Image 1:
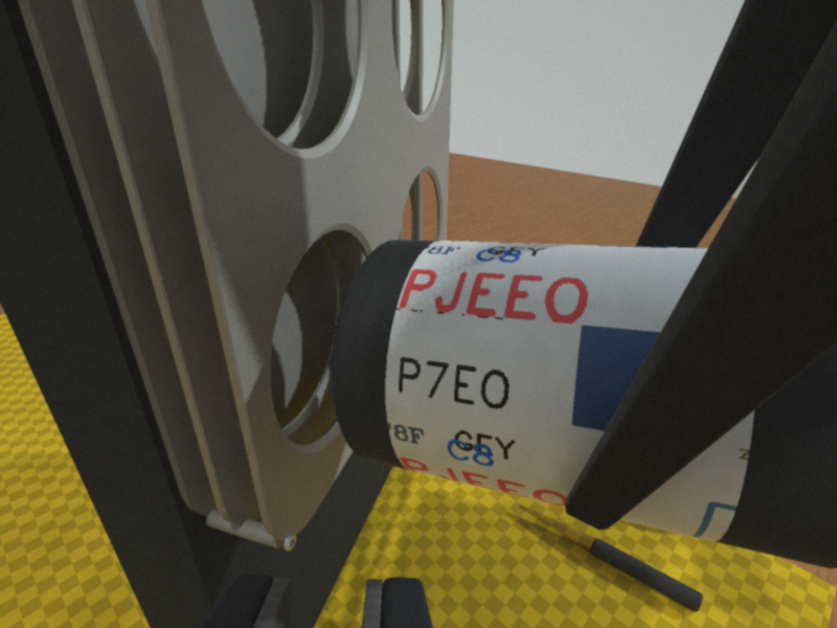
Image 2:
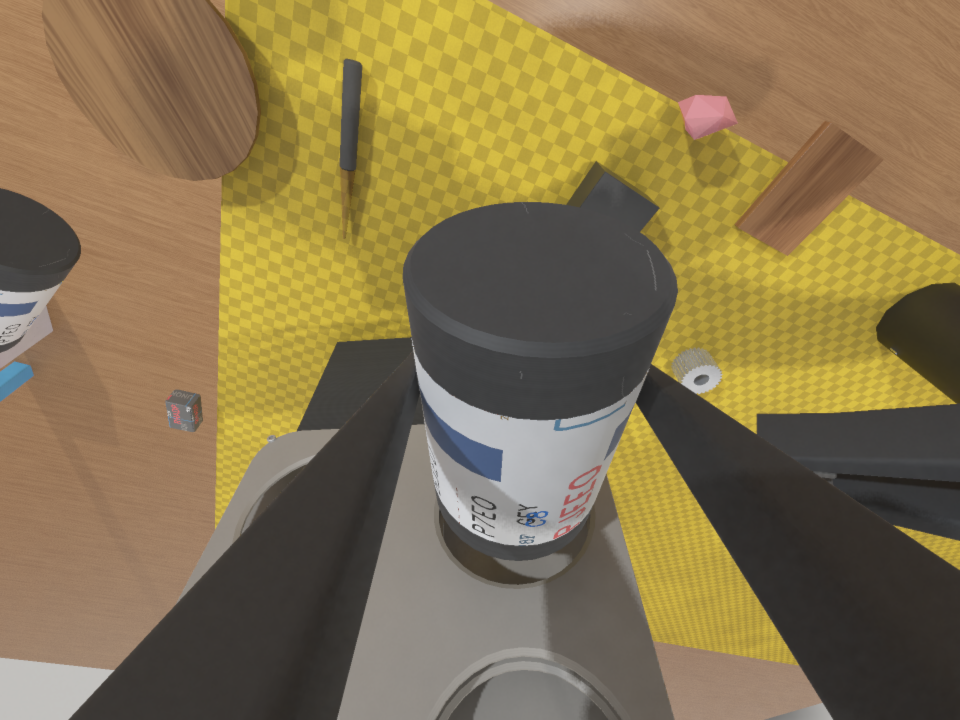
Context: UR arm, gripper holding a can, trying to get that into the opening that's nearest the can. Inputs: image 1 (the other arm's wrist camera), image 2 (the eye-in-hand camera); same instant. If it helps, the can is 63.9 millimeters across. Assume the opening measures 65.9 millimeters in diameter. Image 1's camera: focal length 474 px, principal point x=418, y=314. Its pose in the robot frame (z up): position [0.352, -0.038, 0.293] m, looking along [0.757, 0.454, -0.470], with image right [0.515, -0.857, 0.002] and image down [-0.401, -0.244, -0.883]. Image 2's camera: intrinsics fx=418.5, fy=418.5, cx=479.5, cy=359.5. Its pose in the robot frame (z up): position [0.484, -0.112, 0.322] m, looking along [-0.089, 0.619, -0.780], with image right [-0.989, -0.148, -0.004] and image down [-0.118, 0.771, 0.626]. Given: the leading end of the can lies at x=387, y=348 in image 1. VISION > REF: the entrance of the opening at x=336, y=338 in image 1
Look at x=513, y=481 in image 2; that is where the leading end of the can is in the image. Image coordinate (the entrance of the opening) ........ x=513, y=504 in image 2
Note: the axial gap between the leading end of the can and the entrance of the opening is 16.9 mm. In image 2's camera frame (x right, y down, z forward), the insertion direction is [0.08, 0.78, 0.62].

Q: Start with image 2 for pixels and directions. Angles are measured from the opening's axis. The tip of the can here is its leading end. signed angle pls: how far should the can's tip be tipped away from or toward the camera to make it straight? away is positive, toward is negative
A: -6°
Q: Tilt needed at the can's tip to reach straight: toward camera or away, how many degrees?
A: Toward, 6°
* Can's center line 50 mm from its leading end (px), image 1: x=561, y=371
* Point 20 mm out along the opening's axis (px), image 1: x=397, y=349
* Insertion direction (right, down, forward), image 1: [-0.95, -0.15, 0.27]
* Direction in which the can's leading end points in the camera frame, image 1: [-0.92, -0.09, 0.38]
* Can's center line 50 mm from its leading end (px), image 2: x=521, y=405
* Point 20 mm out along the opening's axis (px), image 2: x=511, y=477
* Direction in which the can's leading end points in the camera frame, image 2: [0.00, 0.71, 0.70]
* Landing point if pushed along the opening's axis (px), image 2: x=514, y=504
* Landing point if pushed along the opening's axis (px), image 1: x=335, y=339
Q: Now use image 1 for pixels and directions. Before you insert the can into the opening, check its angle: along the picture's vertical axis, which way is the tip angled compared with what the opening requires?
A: Down
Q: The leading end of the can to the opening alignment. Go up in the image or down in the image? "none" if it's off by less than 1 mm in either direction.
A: none
